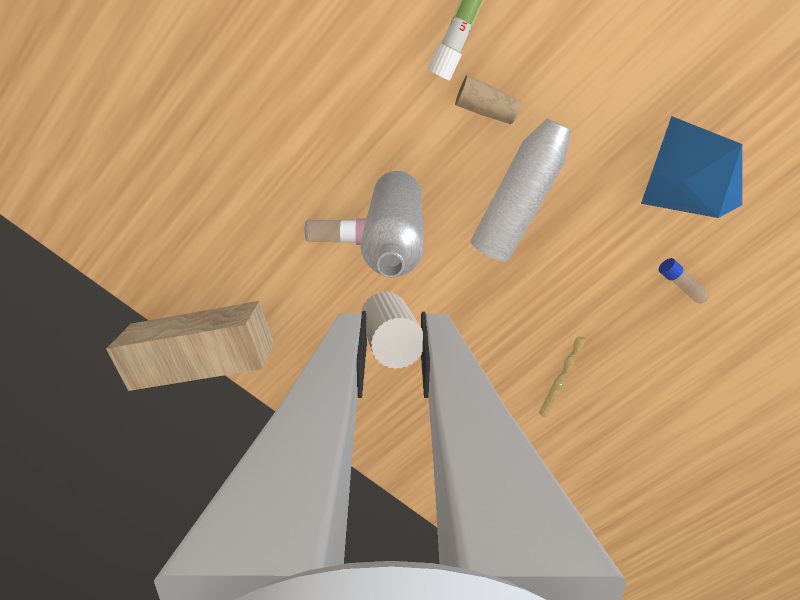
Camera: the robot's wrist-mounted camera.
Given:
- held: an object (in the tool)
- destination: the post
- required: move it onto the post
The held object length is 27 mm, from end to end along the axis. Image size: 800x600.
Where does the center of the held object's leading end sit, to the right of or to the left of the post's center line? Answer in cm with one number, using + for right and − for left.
-0.1
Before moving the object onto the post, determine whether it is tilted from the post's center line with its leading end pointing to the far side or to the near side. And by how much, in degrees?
Far side, 10 degrees
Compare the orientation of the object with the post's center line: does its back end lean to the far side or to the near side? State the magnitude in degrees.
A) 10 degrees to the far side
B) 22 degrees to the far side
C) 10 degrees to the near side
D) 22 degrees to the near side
C
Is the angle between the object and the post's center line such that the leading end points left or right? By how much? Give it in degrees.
Left, 11 degrees
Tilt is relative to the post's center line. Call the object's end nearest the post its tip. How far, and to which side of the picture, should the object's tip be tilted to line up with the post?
11° to the right
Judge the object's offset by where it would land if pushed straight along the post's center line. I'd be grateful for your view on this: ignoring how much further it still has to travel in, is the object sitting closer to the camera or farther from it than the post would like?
farther
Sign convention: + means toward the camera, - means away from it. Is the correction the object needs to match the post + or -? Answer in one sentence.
The correction is +.
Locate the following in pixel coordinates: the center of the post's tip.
(390, 265)
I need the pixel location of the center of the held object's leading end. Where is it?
(384, 314)
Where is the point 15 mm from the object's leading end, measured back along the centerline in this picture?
(391, 329)
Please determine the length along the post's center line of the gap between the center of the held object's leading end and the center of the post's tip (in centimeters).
3.6 cm
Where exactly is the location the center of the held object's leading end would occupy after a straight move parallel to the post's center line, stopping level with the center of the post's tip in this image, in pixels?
(388, 273)
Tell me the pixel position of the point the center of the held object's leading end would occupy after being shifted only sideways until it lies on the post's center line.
(386, 304)
